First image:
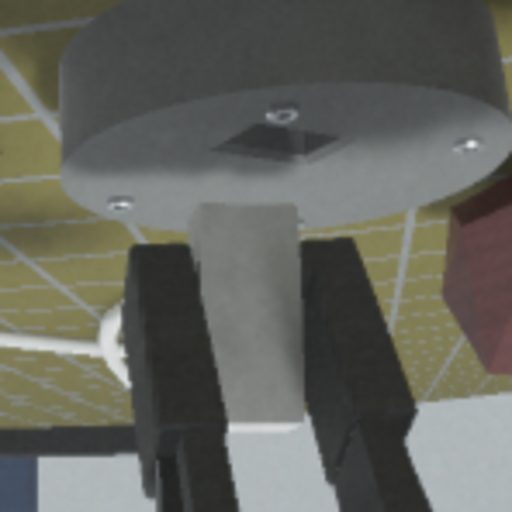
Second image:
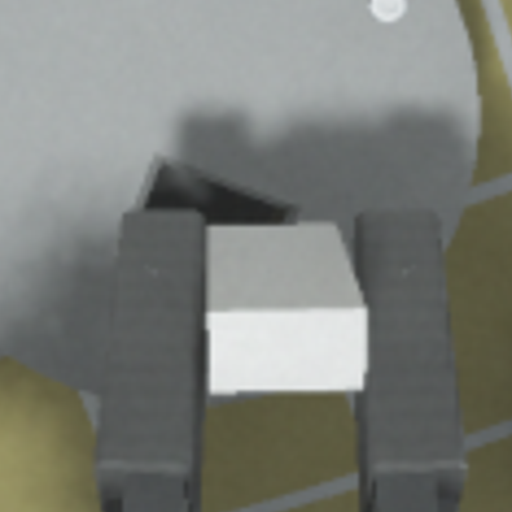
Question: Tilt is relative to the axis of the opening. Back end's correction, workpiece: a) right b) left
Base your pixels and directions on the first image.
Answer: a
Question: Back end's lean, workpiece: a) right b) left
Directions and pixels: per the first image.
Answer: b
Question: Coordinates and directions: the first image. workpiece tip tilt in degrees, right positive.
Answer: 2
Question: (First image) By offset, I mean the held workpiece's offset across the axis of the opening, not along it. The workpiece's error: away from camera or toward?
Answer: Toward the camera.
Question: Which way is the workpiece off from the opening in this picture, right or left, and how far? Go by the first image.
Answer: Left, 7 mm
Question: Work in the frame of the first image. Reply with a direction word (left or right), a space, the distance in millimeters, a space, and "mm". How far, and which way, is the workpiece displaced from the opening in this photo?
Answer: left 7 mm
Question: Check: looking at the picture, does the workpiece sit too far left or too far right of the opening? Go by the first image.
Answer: Too far left
